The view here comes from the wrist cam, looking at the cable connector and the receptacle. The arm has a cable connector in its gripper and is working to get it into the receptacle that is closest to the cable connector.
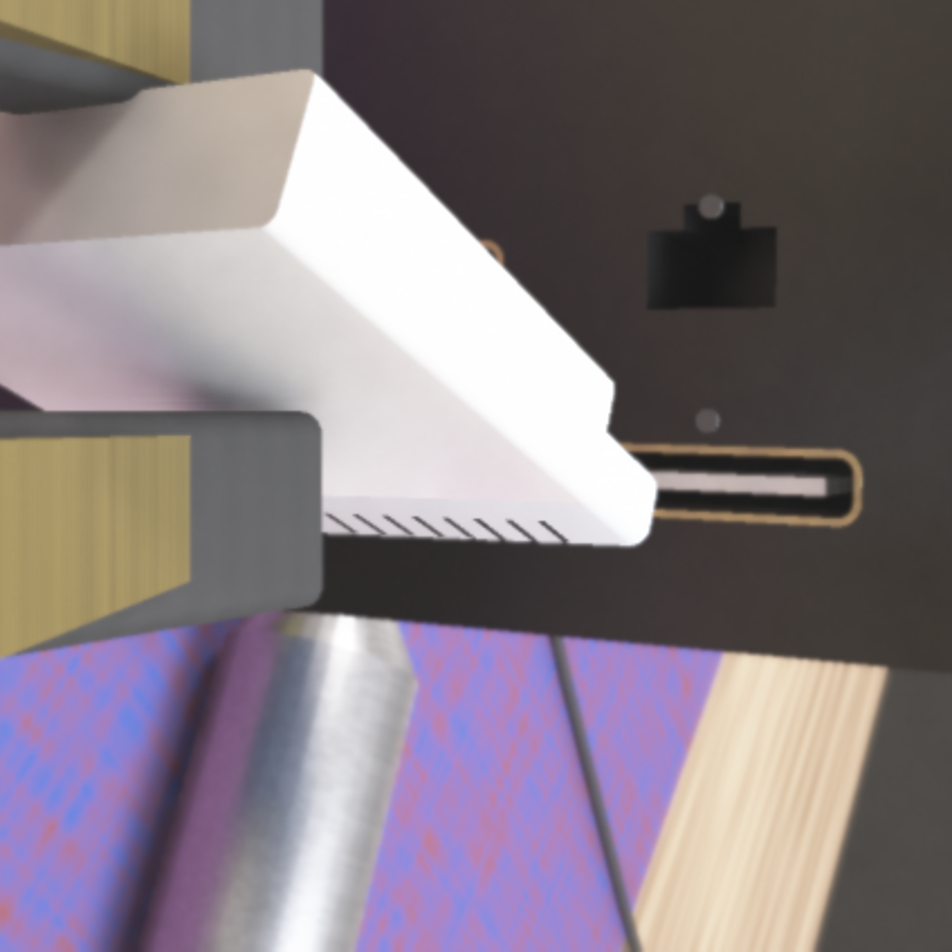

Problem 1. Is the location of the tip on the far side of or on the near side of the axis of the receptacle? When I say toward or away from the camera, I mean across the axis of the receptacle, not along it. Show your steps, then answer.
Tip at [468, 505], receptacle at [707, 482]
Gap along the axis ≈ 43.2 mm
Pushed straight in, it lands at [724, 480]
Its miss has a component of 17.4 px to the near side
Scale that way ≈ 10.86 px/mm
Offset = 17.4 / 10.86 = 1.6 mm
Final answer: near side
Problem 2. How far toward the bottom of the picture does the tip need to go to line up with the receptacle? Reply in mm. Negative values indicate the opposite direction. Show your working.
Tip at [468, 505], receptacle at [707, 482]
Gap along the axis ≈ 43.2 mm
Pushed straight in, it lands at [724, 480]
Its miss has a component of 0.3 px toward the top of the picture
Scale that way ≈ 11.66 px/mm
Offset = 0.3 / 11.66 = 0.0 mm
Final answer: 0.0
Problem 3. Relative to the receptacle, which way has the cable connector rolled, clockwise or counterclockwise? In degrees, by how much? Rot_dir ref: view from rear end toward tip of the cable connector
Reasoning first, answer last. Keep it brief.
Across its tip, its midline runs from [461, 539] to [476, 471]
Matched to the receptacle, that would run from [460, 539] to [476, 471]
So it's rolled about 1° counterclockwise
Final answer: counterclockwise, 1°
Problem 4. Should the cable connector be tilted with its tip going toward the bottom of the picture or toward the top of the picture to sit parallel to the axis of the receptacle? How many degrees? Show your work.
Tip at [468, 505]
30 mm back along its center line: [180, 285]
If it were straight, that would be at [147, 535]
The difference has a component of 248.4 px toward the top of the picture
At about 20.75 px/mm, that's 248.4 / 20.75 = 12.0 mm
Its rear end leans asin(12.0 / 30) = 24° that way, so its tip points toward the bottom of the picture
Final answer: up, 24°
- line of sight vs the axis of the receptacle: 22°
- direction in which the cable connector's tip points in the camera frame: [0.45, 0.40, 0.80]
